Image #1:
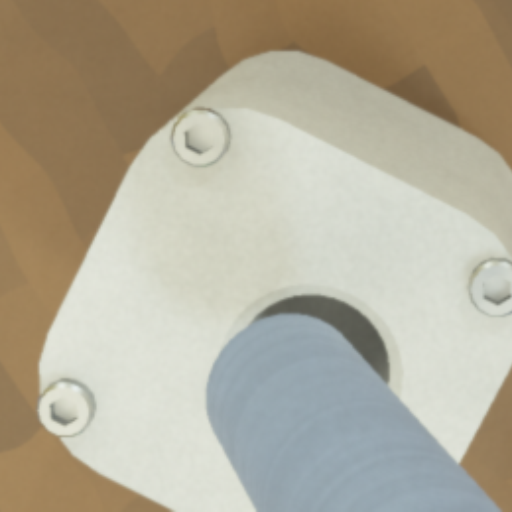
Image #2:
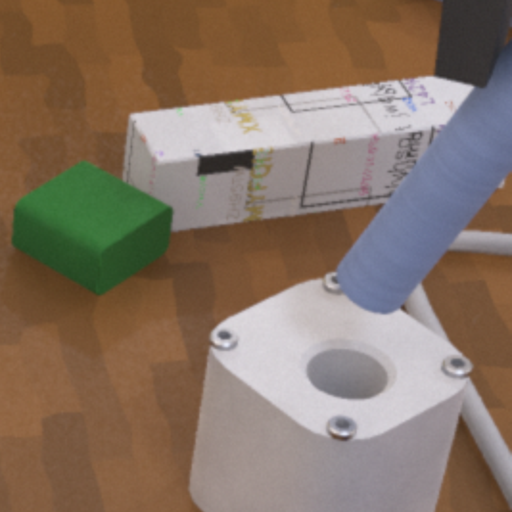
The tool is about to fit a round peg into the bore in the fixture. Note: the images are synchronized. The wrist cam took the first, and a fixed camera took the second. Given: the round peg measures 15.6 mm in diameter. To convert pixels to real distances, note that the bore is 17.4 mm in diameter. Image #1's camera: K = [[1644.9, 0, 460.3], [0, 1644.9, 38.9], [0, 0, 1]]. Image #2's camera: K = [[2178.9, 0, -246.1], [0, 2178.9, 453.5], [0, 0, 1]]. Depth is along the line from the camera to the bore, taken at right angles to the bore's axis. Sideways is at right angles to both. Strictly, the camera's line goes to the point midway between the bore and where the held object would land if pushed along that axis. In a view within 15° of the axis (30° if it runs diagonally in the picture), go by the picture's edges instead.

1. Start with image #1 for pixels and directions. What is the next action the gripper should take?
Tilt the round peg's tail end 19.1° to the left and 8.5° away from the viewer, pivoting on its tip. Shift the round peg 2.1 mm to the right and 4.5 mm away from the viewer. Then guide it straight in.
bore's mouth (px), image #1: (310, 375)
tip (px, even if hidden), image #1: (282, 388)
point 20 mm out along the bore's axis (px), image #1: (284, 443)
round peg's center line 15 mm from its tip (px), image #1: (319, 441)
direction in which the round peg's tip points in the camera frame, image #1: [-0.32, -0.11, 0.94]
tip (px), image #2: (367, 288)
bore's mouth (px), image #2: (348, 368)
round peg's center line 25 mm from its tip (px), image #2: (429, 208)
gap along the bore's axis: 18.5 mm
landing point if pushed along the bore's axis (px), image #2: (353, 355)
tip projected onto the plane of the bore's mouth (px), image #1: (306, 330)
